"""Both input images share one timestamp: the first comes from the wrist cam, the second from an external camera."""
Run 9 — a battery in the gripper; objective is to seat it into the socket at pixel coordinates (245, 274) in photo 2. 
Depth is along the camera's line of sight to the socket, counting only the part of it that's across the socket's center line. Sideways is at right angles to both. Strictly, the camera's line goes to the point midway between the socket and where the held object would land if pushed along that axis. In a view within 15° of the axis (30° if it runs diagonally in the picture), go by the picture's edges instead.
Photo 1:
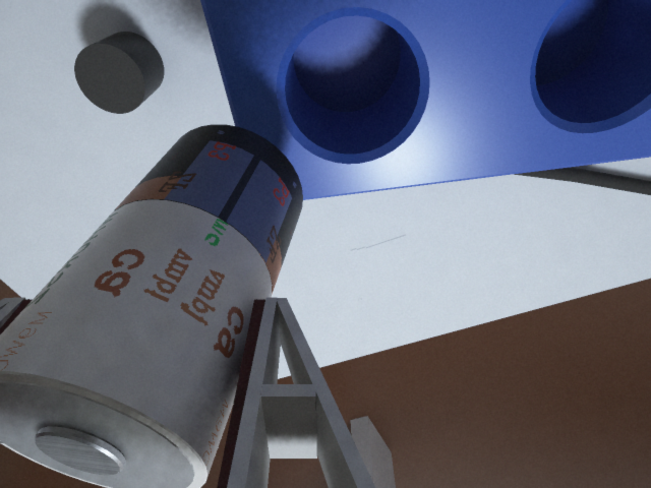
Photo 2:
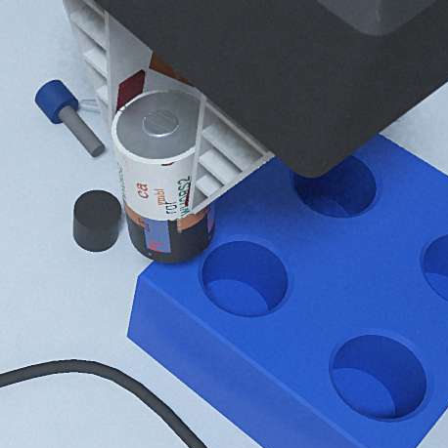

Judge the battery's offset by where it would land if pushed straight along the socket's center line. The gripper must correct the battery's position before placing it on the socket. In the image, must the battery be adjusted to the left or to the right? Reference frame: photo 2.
To the right

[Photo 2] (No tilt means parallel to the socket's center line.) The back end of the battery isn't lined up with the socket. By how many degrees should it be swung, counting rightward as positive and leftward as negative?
+11°

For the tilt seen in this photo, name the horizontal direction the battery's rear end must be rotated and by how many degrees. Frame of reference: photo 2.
Right, 11°
